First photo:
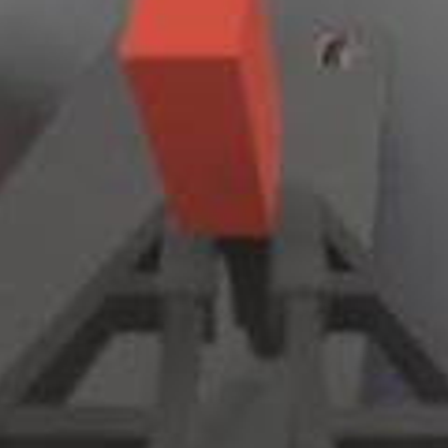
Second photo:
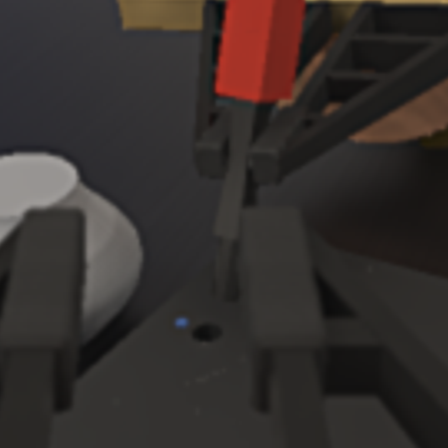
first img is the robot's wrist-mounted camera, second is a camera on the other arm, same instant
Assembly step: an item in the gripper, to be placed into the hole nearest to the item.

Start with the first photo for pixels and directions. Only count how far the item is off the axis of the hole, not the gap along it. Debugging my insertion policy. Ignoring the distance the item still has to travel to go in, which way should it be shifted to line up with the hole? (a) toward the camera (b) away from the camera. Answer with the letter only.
b
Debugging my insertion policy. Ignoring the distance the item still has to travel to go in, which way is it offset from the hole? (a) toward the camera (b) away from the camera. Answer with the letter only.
a
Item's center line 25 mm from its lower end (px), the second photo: [244, 162]
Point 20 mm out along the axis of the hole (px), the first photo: [271, 204]
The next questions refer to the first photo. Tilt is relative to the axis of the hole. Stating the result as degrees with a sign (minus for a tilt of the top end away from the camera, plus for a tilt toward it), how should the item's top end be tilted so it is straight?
-21°
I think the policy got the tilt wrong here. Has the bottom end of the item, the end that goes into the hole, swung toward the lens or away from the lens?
away
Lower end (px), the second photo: [225, 297]
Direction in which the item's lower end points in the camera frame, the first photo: [0.12, 0.68, 0.72]
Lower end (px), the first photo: [268, 343]
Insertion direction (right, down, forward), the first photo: [0.04, 0.90, 0.44]
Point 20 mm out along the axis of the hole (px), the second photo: [197, 235]
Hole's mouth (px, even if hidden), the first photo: [275, 325]
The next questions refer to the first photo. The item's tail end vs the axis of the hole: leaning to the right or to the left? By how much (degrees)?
4 deg left
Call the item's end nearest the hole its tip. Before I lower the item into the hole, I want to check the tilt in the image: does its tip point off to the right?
Yes
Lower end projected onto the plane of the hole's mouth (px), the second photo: [226, 312]
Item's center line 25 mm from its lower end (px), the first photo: [245, 241]
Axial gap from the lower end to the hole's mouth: 3 mm
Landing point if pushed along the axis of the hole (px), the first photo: [269, 362]
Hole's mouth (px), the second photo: [206, 332]
